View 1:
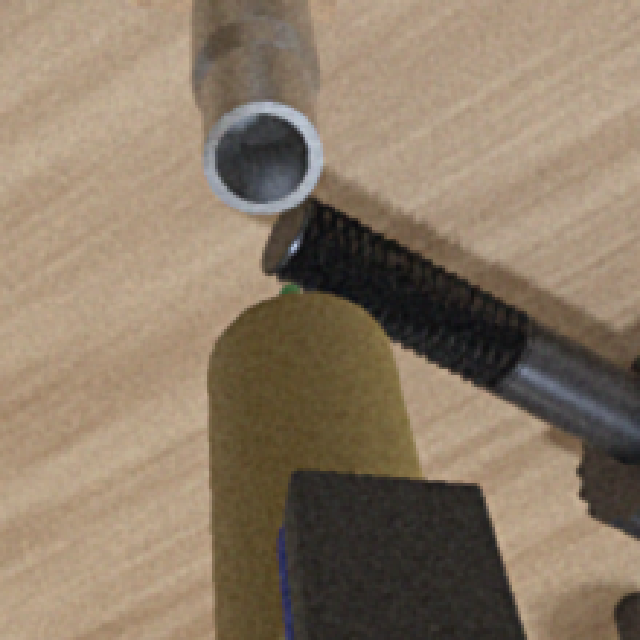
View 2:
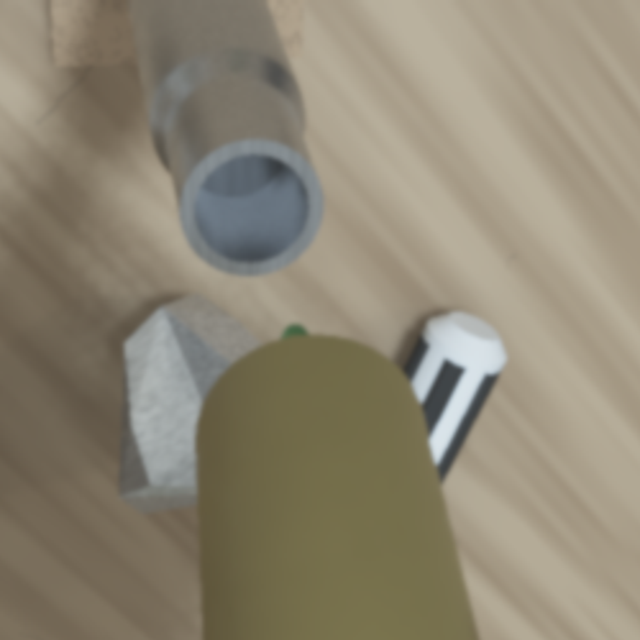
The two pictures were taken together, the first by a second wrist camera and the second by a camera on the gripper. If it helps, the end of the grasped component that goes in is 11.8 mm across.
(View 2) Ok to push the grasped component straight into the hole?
No. Tilt the grasped component's tail end 3.4° right, pivoting on its tip. Move the grasped component 1 mm left and 2 mm to the far side. Then push it straight in.
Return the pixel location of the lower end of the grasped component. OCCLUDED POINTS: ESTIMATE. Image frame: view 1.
(289, 293)
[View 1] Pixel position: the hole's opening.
(262, 159)
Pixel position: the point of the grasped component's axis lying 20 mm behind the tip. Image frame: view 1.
(300, 375)
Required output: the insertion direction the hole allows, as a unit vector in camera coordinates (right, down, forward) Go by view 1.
[-0.02, -0.62, 0.78]
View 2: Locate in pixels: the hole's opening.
(251, 209)
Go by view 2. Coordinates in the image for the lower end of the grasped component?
(295, 334)
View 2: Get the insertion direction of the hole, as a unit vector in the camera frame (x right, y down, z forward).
[-0.09, -0.57, 0.82]
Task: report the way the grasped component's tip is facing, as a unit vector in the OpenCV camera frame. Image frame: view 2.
[-0.03, -0.57, 0.82]
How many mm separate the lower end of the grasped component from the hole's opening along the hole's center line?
36 mm
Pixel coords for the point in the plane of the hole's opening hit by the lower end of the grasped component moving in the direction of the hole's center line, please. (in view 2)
(254, 192)
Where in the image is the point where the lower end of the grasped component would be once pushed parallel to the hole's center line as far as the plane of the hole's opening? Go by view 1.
(277, 162)
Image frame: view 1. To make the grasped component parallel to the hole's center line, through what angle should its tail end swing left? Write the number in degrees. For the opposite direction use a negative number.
0.9
